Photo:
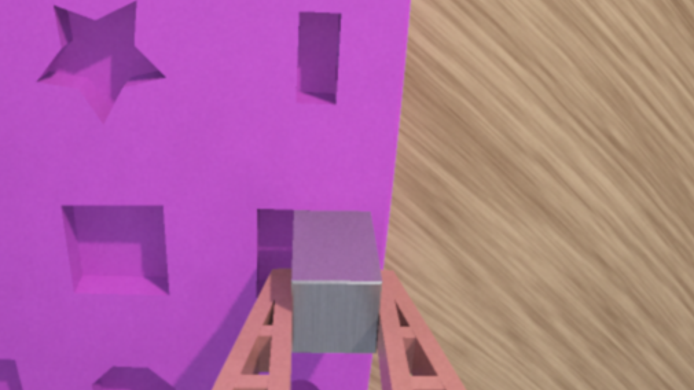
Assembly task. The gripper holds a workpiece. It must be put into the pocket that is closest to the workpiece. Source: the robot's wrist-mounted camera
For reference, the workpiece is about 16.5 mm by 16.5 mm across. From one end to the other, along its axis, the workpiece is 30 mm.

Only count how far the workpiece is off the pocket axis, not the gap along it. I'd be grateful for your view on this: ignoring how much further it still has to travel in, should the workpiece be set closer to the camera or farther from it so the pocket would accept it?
farther
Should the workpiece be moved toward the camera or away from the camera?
away from the camera
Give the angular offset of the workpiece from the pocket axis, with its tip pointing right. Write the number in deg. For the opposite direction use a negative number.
0
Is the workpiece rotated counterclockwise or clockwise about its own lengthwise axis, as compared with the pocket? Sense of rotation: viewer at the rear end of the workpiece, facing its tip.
counterclockwise
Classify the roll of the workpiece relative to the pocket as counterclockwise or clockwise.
counterclockwise
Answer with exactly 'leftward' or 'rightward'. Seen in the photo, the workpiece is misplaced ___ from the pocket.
rightward
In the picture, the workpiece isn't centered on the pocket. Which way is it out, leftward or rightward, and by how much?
Rightward, 5.2 mm
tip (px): (331, 243)
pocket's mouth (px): (308, 256)
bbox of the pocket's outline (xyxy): [256, 208, 364, 301]
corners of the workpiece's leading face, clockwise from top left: (294, 209), (370, 210), (366, 275), (294, 274)
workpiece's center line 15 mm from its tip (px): (333, 278)
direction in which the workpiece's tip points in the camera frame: [0.04, -0.62, 0.79]
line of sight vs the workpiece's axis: 29 degrees
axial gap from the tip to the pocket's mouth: 0.1 mm
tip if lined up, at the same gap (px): (308, 257)
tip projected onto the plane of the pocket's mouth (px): (331, 242)
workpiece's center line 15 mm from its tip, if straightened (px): (333, 278)
